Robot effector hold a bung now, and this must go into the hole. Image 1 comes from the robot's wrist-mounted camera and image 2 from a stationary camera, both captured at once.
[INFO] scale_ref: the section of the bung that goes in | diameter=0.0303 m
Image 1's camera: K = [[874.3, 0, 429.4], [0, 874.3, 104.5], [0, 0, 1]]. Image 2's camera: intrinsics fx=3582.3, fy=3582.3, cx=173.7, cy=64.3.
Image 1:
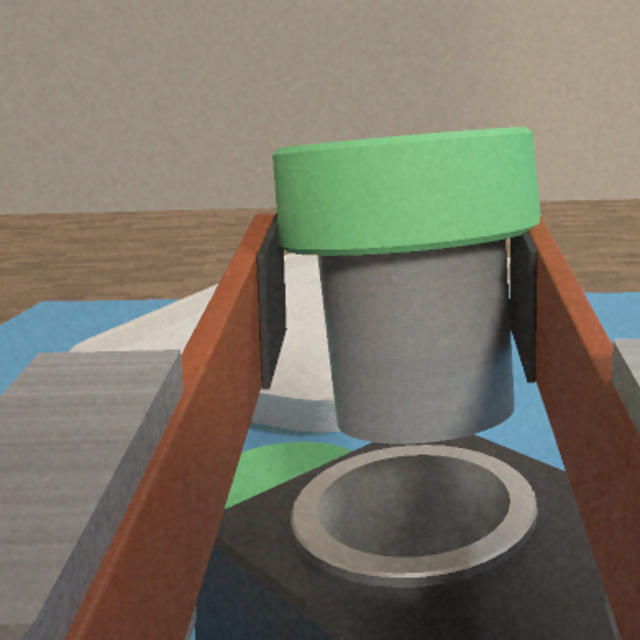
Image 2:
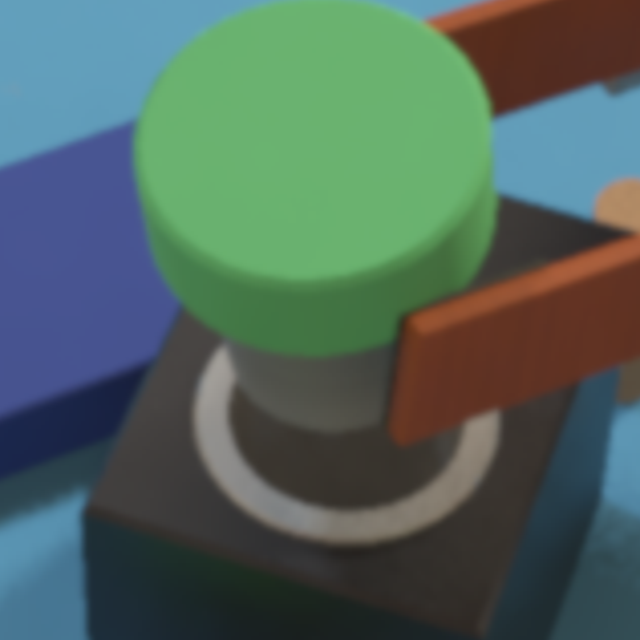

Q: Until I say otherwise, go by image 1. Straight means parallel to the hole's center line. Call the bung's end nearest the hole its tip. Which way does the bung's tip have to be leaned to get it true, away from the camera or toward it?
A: Away
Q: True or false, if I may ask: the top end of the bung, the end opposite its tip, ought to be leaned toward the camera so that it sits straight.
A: True
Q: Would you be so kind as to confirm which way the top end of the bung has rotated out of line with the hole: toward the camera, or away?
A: Away
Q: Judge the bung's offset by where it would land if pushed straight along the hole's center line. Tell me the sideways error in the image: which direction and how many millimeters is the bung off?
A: Right, 2.6 mm
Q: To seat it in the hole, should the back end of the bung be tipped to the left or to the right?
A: right
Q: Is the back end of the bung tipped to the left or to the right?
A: left
